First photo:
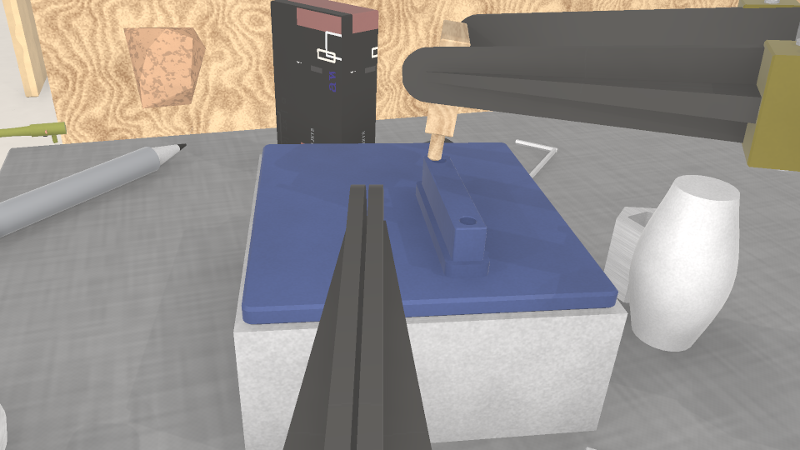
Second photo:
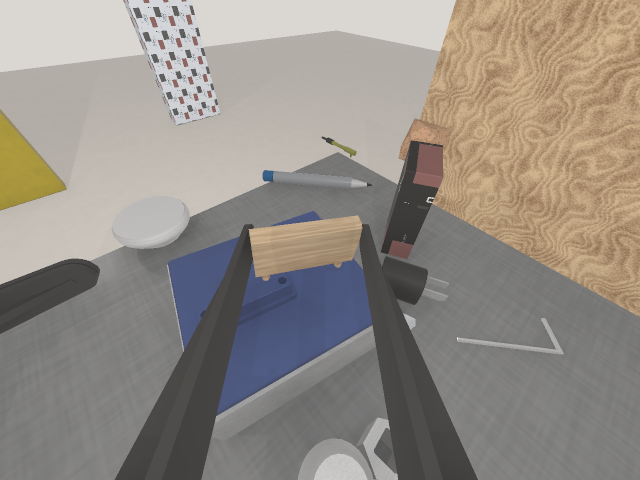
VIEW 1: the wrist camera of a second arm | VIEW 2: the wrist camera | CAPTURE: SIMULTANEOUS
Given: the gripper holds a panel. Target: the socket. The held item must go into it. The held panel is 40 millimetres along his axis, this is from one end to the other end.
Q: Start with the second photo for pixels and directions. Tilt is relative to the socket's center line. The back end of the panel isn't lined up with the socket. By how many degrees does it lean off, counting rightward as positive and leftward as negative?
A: +5°

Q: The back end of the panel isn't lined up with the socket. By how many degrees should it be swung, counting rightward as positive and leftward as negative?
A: -5°

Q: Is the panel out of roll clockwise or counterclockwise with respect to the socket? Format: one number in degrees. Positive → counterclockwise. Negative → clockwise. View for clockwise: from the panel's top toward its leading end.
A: -13

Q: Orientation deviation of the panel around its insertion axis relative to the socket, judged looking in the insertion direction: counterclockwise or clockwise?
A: clockwise

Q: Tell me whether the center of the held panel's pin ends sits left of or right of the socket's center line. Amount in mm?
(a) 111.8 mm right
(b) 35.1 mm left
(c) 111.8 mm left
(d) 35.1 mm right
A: d

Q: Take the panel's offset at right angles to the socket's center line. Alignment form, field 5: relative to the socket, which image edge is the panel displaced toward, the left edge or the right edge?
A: Right edge

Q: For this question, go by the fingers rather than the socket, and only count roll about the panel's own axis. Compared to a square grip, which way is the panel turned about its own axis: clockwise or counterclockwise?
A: counterclockwise

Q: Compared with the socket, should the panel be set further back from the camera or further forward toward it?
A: Further forward

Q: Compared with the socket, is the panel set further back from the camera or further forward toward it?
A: Further back

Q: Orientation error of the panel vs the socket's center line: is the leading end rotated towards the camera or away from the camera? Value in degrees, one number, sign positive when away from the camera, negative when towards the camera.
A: +5

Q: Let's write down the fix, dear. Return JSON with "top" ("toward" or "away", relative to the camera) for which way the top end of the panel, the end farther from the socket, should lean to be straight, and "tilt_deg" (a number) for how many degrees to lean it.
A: {"top": "away", "tilt_deg": 5}
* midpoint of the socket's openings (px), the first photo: [451, 187]
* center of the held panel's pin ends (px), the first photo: [435, 140]
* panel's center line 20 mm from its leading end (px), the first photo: [445, 86]
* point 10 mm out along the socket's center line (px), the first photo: [454, 158]
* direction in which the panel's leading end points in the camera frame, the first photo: [-0.15, 0.90, 0.41]
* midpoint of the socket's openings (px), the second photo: [246, 296]
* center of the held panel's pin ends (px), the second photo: [303, 271]
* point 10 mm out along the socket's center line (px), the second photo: [242, 286]
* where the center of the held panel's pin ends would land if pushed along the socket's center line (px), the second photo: [303, 273]
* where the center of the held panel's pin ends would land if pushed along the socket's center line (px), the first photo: [435, 146]

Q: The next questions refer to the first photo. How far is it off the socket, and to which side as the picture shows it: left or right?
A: 6.9 mm to the left

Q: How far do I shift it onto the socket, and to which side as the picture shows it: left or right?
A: 6.9 mm to the right
